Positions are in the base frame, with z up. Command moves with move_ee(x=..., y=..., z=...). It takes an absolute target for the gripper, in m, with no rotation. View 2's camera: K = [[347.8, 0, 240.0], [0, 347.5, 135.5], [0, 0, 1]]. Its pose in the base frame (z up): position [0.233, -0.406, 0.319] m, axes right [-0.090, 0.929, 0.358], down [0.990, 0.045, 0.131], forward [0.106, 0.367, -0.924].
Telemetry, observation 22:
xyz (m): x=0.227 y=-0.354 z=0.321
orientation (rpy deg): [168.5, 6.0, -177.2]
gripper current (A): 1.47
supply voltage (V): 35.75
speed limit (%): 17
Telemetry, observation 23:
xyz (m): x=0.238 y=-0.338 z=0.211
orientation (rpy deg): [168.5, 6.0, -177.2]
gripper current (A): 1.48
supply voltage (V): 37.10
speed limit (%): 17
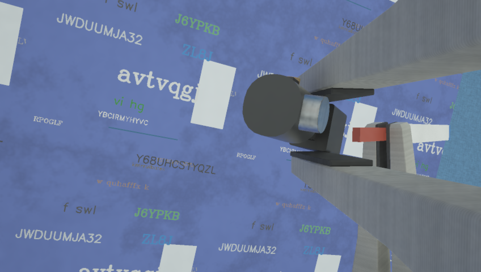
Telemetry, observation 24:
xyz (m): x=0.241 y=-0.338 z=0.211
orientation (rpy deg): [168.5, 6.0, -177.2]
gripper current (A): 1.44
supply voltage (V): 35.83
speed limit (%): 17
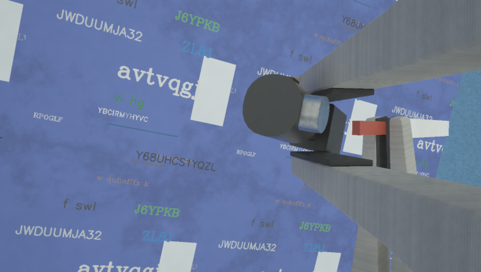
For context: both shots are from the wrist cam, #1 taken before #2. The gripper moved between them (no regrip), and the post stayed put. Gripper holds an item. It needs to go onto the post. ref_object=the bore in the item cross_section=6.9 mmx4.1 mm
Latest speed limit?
17%
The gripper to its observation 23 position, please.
move_ee(x=0.238, y=-0.338, z=0.211)
